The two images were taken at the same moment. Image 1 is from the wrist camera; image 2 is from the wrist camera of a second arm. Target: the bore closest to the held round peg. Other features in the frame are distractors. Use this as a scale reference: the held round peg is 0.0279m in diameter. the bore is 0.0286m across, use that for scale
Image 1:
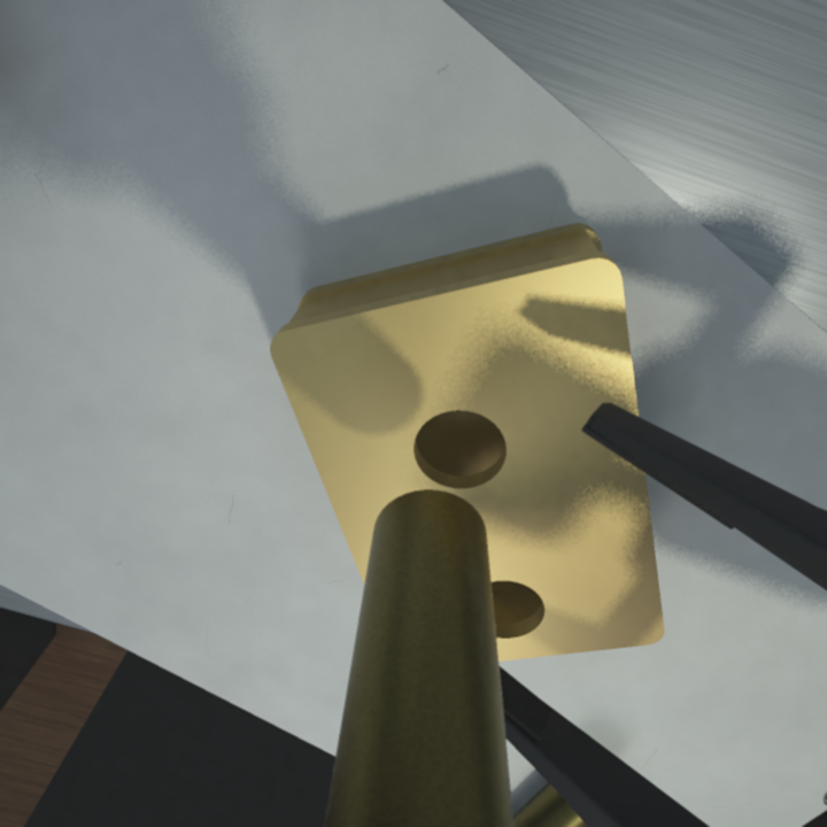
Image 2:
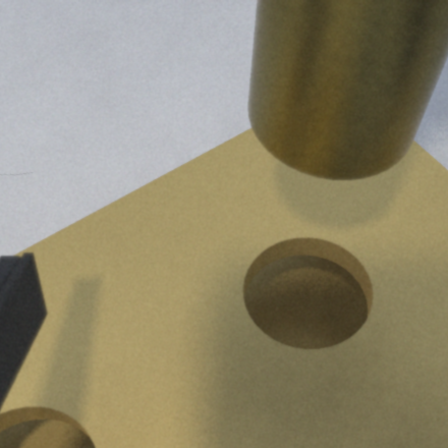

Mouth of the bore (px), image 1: (459, 450)
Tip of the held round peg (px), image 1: (429, 537)
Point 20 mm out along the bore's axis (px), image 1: (457, 489)
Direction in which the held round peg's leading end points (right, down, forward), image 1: [0.05, -0.45, 0.89]
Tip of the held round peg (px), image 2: (332, 113)
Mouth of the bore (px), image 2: (308, 290)
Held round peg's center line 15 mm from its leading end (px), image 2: (350, 37)
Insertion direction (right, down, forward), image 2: [-0.03, 0.49, 0.87]
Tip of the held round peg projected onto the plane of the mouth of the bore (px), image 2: (310, 264)
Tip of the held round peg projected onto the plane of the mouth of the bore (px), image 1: (439, 440)
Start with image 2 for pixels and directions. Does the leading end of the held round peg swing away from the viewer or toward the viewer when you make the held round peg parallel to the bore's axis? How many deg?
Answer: Toward, 1 degree
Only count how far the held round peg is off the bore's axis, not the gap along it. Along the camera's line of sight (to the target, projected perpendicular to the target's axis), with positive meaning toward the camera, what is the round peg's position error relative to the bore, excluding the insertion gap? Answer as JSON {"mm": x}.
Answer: {"mm": -7}
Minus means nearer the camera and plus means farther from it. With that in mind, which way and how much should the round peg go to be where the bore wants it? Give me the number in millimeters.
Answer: -7 mm
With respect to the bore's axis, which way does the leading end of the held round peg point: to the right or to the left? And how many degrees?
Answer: Left, 4 degrees
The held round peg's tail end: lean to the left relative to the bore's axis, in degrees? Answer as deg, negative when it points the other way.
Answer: -4
